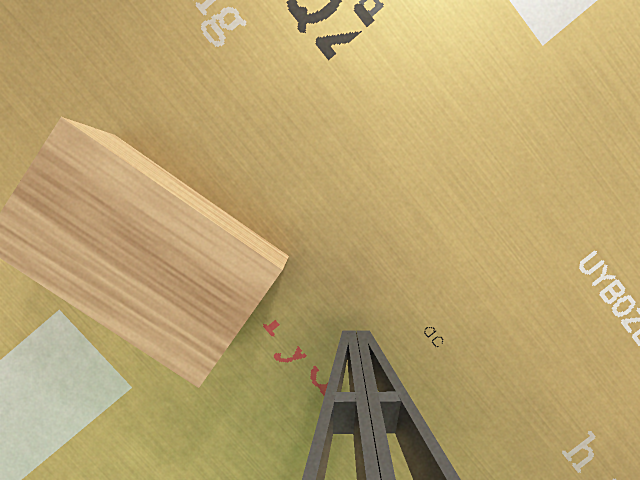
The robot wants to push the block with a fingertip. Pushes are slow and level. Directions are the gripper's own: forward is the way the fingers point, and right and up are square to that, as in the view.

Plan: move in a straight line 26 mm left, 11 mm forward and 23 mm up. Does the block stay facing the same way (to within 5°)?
No.
